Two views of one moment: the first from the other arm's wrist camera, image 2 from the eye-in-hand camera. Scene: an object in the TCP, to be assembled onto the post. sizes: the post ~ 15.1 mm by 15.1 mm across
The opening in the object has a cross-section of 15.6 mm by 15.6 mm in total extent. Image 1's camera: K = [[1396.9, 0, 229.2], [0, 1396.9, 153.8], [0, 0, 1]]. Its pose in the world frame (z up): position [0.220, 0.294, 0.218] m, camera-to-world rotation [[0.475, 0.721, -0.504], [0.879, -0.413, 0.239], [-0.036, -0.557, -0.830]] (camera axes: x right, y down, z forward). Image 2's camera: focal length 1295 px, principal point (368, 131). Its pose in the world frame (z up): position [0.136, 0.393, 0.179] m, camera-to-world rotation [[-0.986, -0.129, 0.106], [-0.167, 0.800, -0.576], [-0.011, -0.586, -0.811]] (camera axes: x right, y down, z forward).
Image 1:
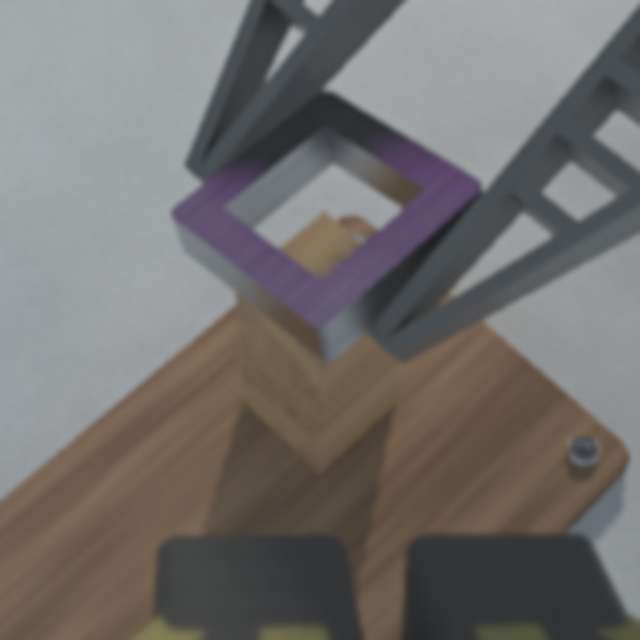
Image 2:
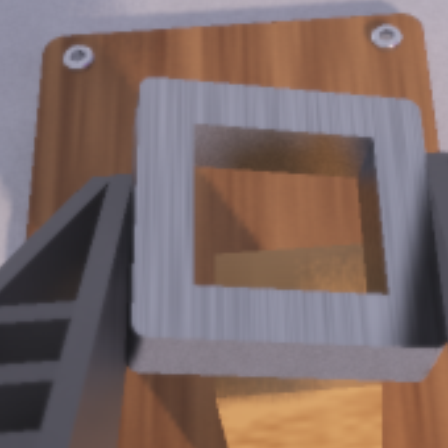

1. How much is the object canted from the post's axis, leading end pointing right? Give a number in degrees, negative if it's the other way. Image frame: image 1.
11
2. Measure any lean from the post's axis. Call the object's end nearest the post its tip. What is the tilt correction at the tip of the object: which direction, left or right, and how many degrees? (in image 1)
Left, 11°
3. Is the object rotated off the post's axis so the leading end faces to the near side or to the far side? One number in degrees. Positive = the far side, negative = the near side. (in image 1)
-10
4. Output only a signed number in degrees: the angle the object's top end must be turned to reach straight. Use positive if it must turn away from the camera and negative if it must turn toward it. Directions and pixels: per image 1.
-10
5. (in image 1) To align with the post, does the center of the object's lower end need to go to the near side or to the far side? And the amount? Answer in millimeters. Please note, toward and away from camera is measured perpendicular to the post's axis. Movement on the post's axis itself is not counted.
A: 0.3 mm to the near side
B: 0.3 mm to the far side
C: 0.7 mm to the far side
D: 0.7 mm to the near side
C
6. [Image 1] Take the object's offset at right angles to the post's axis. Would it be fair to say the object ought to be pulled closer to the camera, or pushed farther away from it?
pushed
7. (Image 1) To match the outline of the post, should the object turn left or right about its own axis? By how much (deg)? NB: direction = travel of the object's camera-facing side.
0°
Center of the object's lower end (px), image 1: (332, 236)
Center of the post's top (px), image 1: (323, 286)
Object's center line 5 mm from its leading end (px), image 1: (324, 206)
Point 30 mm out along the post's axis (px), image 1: (329, 145)
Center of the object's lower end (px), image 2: (275, 246)
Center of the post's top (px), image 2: (295, 317)
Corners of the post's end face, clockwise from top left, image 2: (214, 254), (368, 243), (381, 385), (215, 398)
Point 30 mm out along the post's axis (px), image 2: (272, 130)
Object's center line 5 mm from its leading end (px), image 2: (285, 215)
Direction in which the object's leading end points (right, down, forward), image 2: [-0.23, 0.59, 0.77]
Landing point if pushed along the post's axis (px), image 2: (284, 318)
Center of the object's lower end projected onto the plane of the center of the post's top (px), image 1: (329, 292)
